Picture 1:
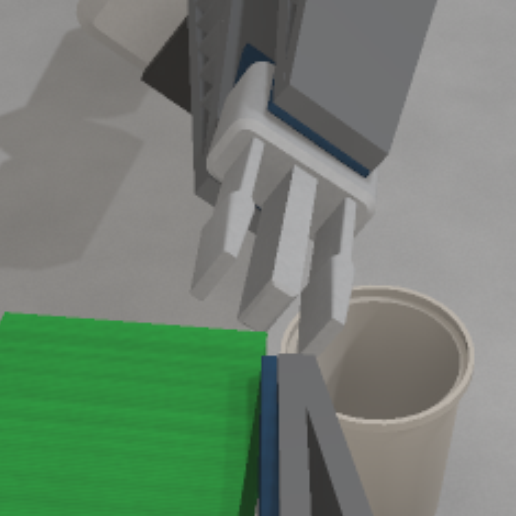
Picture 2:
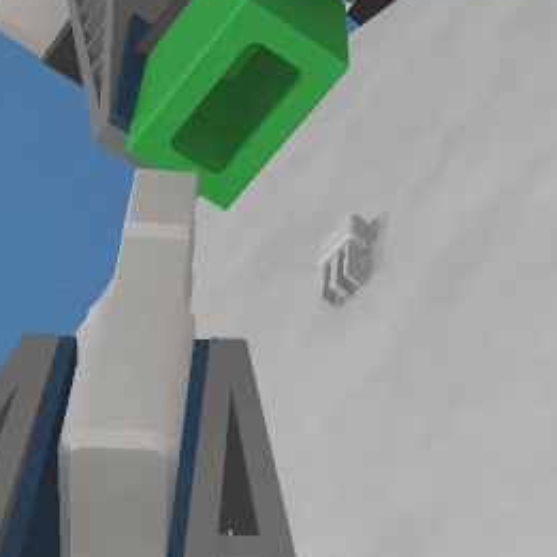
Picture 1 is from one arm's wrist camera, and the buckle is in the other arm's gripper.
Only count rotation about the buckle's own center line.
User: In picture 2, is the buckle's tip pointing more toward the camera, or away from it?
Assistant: Away
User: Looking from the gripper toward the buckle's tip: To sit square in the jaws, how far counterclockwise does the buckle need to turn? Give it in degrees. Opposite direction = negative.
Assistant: 2.8
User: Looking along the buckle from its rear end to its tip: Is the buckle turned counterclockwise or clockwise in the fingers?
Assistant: Clockwise
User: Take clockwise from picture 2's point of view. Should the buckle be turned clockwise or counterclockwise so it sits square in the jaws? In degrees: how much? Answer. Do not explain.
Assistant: 2.8° counterclockwise
